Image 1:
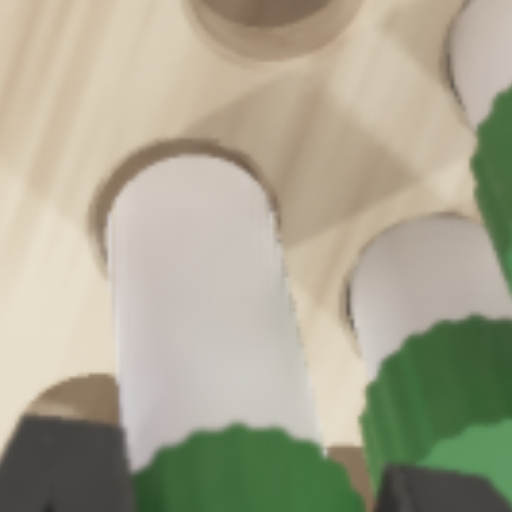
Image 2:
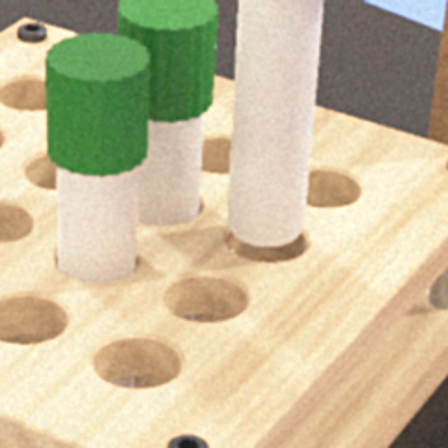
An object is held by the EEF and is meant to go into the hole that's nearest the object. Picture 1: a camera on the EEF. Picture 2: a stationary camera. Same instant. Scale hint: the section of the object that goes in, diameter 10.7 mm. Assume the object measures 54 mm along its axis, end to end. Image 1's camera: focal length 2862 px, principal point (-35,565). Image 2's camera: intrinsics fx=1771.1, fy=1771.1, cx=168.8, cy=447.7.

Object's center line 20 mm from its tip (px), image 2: (274,98)
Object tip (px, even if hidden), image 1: (190,229)
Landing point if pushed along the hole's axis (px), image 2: (264,240)
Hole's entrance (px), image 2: (267,238)
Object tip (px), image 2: (265,227)
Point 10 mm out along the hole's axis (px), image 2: (271,176)
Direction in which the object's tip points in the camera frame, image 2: [-0.03, 0.78, 0.63]
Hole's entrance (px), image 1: (183,225)
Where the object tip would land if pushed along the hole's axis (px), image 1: (188,216)
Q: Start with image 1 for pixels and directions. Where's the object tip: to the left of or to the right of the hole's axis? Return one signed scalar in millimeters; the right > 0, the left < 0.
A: 0.4
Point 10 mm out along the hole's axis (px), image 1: (192,290)
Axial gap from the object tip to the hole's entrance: 2.1 mm
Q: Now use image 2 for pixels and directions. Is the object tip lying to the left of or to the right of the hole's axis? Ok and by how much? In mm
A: 0.4 mm left
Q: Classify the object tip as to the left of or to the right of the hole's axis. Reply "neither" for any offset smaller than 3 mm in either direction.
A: neither
